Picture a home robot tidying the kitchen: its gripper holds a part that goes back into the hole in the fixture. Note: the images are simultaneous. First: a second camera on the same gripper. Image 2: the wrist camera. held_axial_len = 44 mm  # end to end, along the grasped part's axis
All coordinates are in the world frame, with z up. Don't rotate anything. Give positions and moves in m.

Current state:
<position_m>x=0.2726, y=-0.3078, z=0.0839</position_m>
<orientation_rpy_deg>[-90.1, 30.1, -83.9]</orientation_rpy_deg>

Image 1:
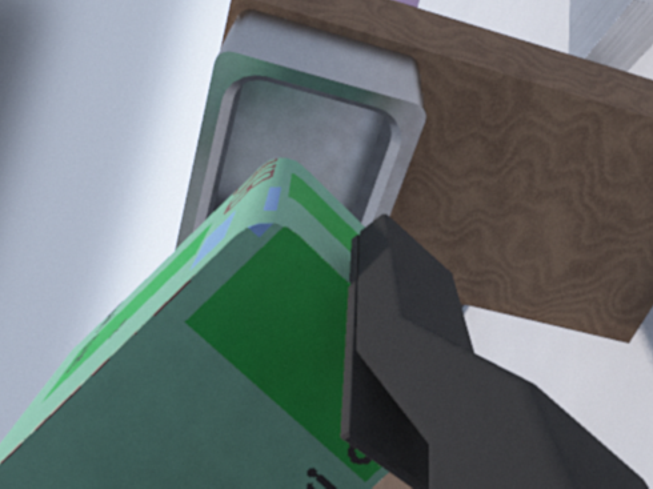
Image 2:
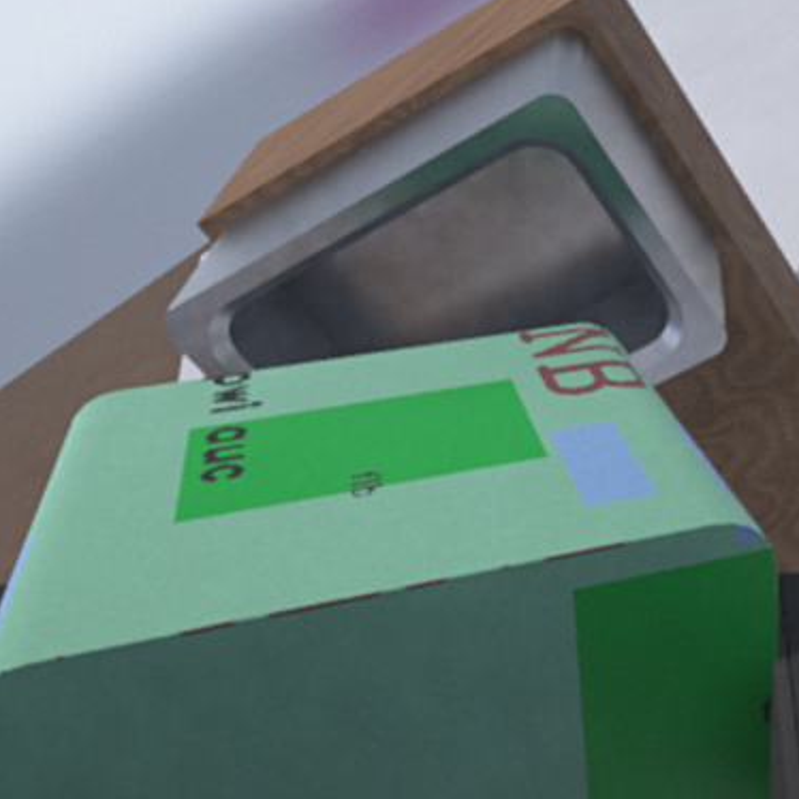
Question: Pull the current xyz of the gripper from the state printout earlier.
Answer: x=0.2726, y=-0.3078, z=0.0839
